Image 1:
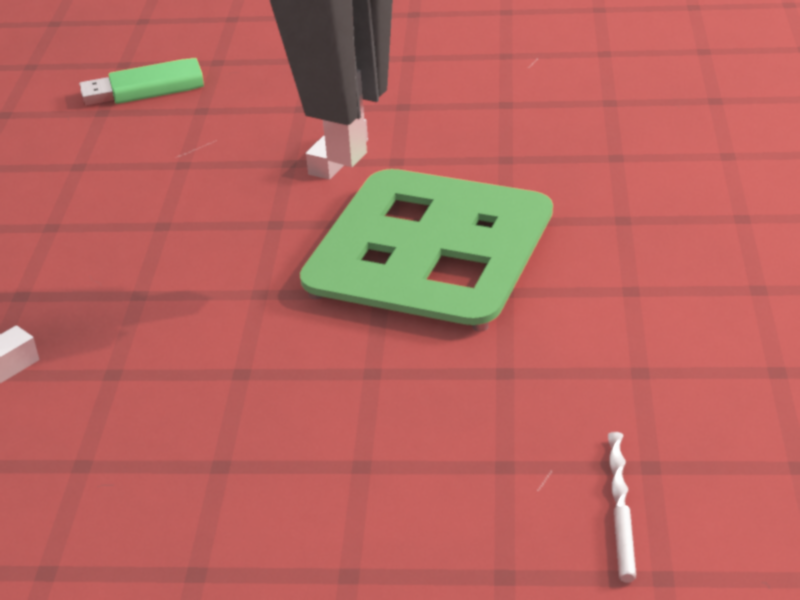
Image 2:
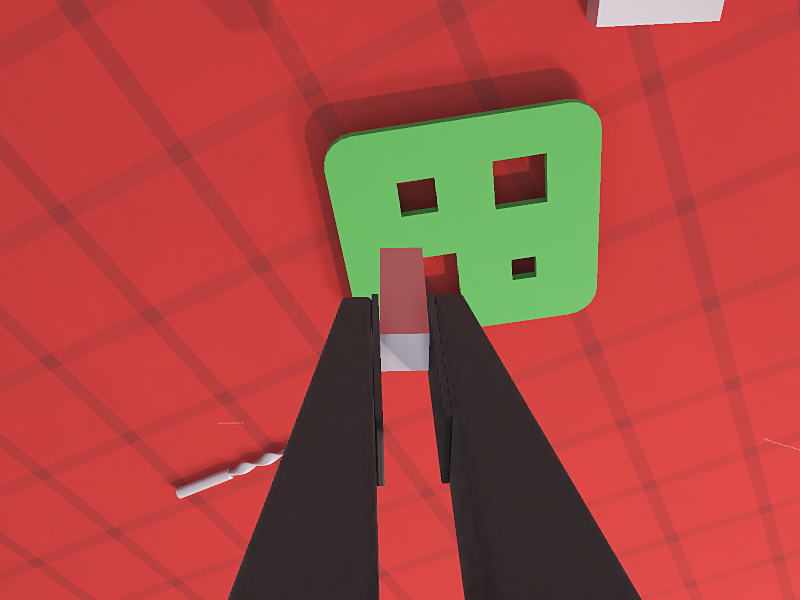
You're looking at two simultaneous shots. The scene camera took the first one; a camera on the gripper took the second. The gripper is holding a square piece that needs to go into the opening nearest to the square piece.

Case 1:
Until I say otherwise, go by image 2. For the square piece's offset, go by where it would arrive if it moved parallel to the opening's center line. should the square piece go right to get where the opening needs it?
yes
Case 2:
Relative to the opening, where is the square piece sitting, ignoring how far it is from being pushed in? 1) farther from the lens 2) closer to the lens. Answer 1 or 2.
2
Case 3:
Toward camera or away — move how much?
4 mm away from the camera.
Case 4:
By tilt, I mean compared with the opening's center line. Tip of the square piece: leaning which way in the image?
Right
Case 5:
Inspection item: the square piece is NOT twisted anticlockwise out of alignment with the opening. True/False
True
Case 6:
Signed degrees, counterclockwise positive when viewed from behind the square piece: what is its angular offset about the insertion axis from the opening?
-7.8
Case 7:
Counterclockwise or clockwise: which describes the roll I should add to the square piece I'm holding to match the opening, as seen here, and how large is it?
Counterclockwise, 7.8°.
